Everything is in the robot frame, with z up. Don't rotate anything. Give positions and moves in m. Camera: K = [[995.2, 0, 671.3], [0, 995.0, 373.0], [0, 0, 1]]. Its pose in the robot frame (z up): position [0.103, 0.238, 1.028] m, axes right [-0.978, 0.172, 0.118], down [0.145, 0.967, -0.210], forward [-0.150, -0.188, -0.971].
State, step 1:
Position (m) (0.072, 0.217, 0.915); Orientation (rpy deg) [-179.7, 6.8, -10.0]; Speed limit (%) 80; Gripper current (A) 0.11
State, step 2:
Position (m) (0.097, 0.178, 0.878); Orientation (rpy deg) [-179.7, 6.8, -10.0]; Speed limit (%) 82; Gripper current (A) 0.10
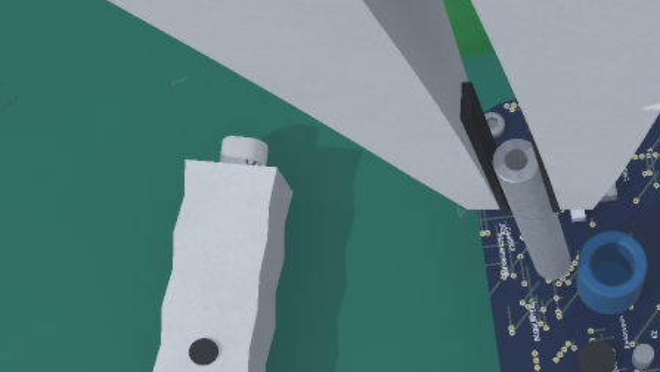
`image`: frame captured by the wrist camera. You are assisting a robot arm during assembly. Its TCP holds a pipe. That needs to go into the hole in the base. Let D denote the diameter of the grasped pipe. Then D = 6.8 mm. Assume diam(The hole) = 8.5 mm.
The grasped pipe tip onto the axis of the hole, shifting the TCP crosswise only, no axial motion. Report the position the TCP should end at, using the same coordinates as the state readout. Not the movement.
(0.086, 0.179, 0.878)
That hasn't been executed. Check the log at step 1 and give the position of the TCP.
(0.072, 0.217, 0.915)
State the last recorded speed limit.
82%
